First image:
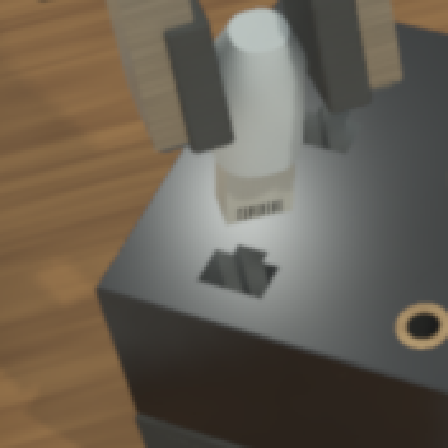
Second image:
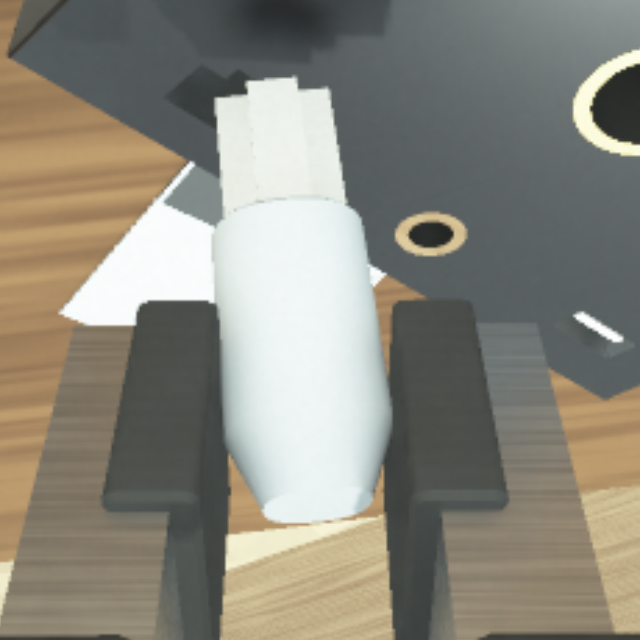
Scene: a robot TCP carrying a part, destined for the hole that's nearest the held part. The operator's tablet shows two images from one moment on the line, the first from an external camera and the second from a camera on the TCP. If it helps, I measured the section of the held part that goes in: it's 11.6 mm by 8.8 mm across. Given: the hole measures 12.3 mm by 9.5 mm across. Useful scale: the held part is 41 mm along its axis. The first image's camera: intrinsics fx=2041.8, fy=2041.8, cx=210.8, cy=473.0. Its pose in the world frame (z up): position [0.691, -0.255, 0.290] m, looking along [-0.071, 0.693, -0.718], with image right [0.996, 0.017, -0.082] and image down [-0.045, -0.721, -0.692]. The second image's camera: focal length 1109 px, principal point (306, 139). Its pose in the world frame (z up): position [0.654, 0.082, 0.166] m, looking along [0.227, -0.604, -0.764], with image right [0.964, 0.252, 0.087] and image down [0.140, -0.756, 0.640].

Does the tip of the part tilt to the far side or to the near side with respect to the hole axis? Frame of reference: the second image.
near side
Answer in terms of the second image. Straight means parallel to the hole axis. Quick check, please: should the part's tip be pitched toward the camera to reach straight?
No
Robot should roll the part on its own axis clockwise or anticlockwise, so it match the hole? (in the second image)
clockwise
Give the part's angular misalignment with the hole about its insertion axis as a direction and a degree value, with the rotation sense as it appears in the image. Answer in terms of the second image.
anticlockwise 42.2 deg
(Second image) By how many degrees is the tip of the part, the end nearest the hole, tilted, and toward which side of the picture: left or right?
9.0° to the left
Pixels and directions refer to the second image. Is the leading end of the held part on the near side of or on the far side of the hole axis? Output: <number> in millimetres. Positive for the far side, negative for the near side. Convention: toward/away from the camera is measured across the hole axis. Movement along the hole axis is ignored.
-8.0
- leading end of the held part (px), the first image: (253, 203)
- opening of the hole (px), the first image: (238, 273)
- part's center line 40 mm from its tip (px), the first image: (258, 36)
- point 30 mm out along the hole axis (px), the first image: (207, 151)
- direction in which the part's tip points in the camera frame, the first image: [0.00, 0.51, 0.86]
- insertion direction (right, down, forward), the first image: [0.17, 0.55, 0.81]
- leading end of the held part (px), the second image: (272, 110)
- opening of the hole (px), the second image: (225, 107)
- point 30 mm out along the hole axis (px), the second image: (197, 335)
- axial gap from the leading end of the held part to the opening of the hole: 7.2 mm
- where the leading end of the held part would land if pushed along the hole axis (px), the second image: (276, 62)
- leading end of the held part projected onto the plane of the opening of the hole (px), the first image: (260, 231)
